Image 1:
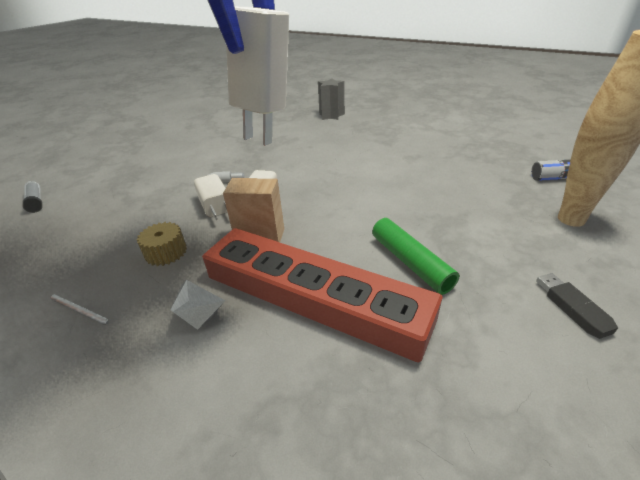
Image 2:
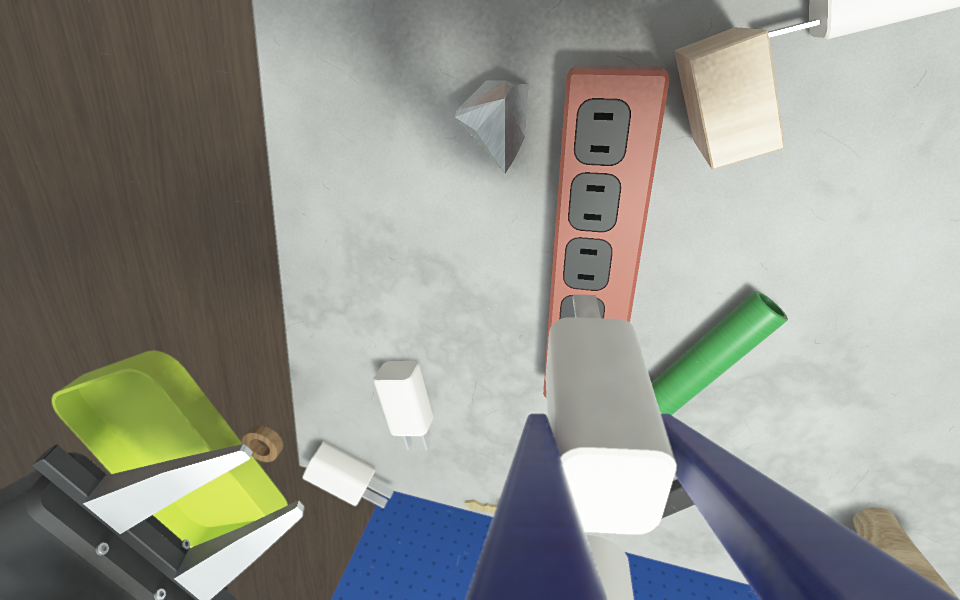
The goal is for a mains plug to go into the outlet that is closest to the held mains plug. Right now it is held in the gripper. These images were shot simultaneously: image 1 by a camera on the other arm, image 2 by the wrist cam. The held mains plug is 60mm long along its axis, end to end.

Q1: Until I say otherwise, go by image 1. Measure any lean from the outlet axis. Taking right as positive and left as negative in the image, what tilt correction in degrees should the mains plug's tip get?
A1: 9.0°
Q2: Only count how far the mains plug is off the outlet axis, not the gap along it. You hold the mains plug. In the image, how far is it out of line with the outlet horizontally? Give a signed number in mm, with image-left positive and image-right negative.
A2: -3.4 mm
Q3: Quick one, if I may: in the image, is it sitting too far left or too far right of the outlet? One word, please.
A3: right
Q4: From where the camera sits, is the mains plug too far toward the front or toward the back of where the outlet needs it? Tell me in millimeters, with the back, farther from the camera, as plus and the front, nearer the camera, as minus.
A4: -3.2 mm
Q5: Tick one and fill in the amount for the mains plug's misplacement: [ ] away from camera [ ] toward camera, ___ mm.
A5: Toward camera, 3.2 mm
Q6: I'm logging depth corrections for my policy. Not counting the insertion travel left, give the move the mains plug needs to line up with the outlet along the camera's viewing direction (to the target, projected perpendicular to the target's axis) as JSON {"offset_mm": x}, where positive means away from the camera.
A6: {"offset_mm": 3.2}
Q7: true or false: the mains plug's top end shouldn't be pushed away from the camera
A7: true
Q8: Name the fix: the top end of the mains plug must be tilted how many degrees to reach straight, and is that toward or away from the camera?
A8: 3.7 degrees toward the camera
